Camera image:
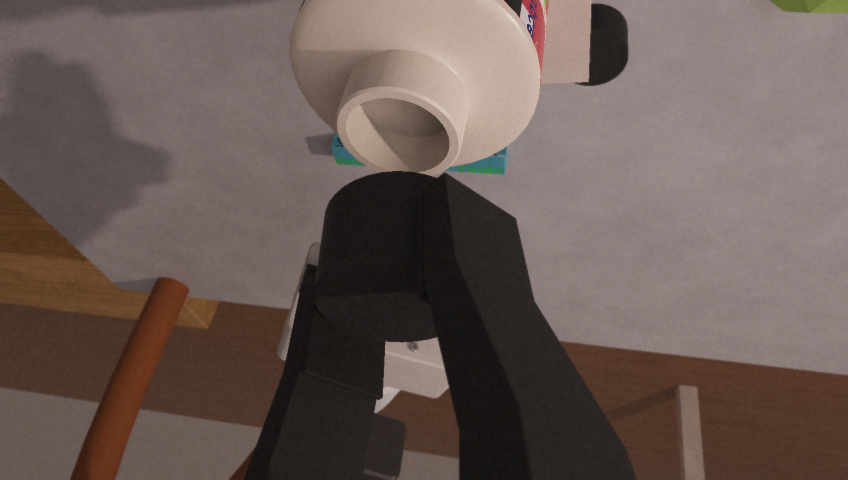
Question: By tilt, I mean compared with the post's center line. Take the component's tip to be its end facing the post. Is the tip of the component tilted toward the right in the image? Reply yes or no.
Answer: no
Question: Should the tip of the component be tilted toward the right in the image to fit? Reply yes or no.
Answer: yes
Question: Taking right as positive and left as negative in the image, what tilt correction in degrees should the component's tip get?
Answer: 9°
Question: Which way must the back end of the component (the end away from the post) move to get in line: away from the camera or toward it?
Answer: Away from the camera
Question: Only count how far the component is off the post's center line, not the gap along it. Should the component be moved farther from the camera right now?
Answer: No
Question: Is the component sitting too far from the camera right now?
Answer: Yes
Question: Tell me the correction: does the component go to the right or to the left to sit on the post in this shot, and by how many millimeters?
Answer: To the left, 7.2 millimeters
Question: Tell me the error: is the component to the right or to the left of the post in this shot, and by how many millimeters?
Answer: To the right, 7.2 millimeters
